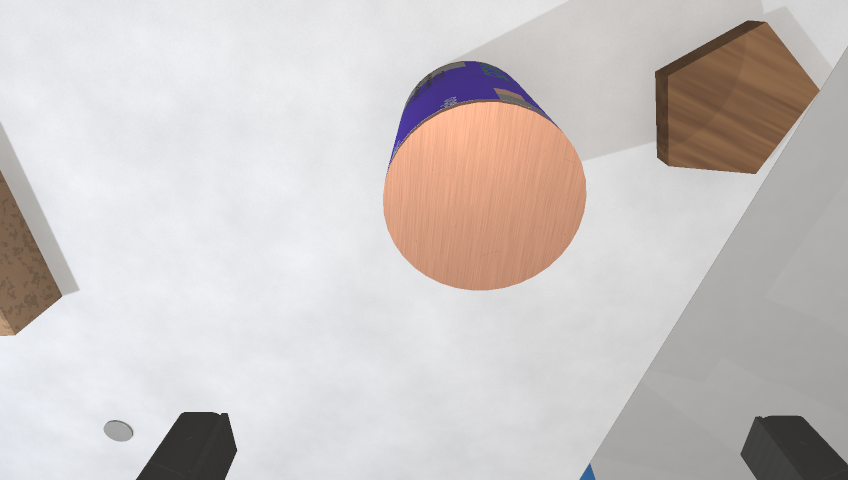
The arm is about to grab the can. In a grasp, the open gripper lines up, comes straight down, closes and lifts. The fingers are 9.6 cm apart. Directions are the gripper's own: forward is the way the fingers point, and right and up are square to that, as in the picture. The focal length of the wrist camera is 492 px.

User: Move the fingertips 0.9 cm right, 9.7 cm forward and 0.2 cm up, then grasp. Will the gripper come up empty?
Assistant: Yes
